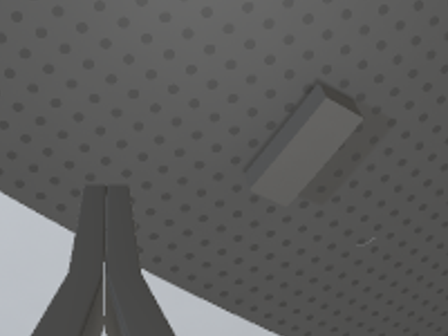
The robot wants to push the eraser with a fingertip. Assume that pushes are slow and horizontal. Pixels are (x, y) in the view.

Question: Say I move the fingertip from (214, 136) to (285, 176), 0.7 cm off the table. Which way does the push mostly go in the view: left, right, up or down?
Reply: right

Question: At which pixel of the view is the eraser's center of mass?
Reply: (302, 147)

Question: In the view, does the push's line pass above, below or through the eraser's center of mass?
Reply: Below it

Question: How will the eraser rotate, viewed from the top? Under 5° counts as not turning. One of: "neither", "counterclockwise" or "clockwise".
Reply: counterclockwise
